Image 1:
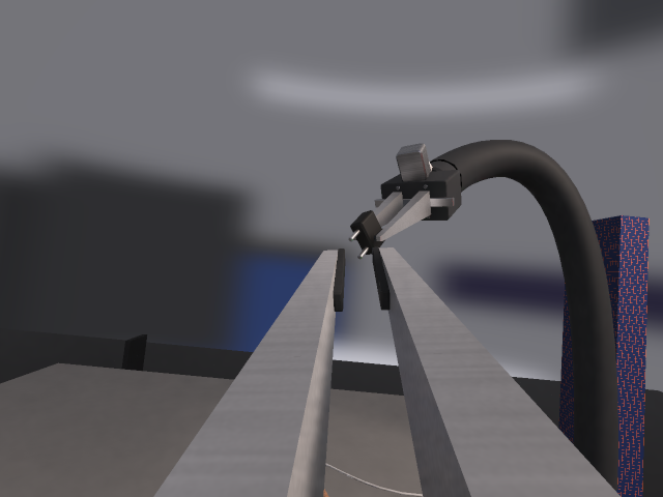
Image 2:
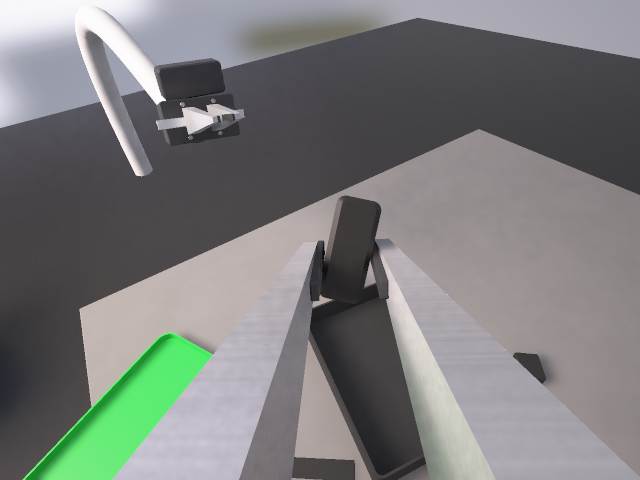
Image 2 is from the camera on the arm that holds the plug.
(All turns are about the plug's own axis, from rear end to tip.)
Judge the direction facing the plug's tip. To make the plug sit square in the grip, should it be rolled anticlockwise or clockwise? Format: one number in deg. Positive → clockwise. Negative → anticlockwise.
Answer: 15

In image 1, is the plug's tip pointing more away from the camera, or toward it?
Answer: Toward

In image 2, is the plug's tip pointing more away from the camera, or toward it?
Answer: Away

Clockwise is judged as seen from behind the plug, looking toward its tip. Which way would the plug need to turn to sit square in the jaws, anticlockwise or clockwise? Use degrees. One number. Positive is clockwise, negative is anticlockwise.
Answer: -15
